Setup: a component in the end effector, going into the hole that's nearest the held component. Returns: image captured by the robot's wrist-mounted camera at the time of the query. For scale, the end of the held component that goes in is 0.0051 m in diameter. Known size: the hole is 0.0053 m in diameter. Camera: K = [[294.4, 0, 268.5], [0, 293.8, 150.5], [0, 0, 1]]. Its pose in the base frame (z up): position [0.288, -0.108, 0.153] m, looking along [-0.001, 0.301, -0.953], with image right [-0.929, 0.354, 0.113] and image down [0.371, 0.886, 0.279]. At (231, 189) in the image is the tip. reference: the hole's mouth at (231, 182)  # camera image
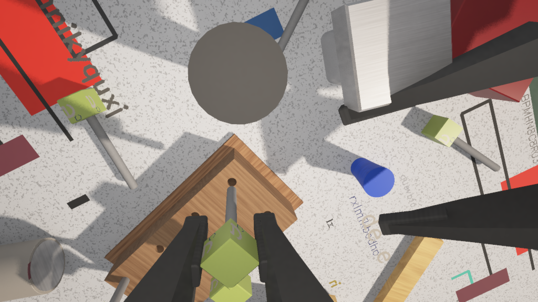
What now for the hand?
It's lined up and straight, so push it straight in.
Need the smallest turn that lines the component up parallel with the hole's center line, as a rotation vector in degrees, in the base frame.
[0, 0, 0]
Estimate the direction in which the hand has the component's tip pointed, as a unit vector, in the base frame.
[0.00, 0.00, -1.00]
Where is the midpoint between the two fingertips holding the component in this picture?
(231, 222)
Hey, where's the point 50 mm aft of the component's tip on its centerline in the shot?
(230, 243)
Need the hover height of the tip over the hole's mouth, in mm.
11.1 mm
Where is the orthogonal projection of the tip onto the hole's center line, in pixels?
(231, 189)
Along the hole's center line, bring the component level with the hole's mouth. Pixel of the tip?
(231, 182)
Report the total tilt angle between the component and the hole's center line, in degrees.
0 degrees
